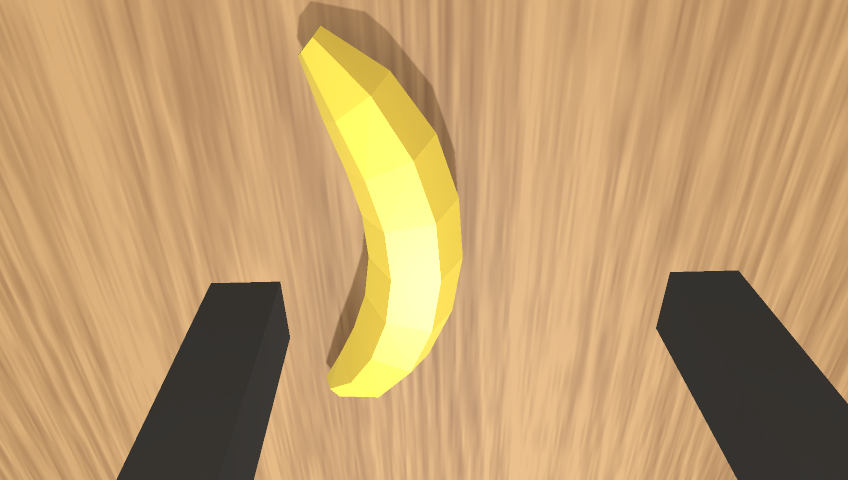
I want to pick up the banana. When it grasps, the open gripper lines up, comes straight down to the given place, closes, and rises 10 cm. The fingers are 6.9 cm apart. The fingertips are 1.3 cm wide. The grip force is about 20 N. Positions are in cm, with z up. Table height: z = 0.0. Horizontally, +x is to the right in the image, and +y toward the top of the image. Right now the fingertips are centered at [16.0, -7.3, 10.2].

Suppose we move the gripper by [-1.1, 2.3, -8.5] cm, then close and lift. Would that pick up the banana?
No.
